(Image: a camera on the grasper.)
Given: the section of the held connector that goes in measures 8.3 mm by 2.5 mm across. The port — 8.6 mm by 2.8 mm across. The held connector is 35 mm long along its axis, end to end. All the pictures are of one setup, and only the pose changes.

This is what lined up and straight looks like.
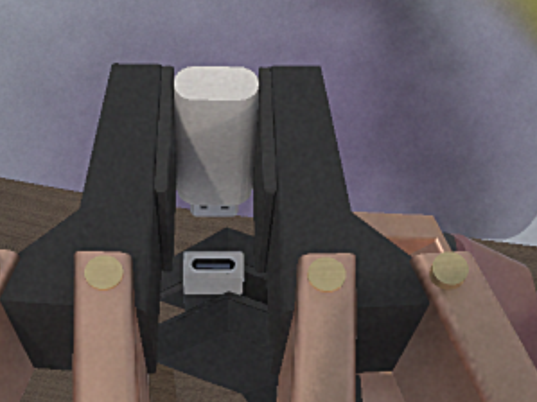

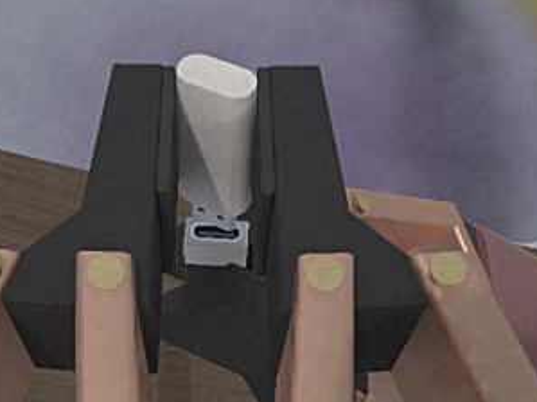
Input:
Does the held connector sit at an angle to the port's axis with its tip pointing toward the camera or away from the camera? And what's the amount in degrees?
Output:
5° toward

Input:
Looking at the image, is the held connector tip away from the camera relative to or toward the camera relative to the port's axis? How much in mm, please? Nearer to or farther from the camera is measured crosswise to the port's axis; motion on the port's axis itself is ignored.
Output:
3.1 mm toward

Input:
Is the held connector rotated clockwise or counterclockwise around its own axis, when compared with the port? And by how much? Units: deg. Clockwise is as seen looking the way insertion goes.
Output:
23° clockwise
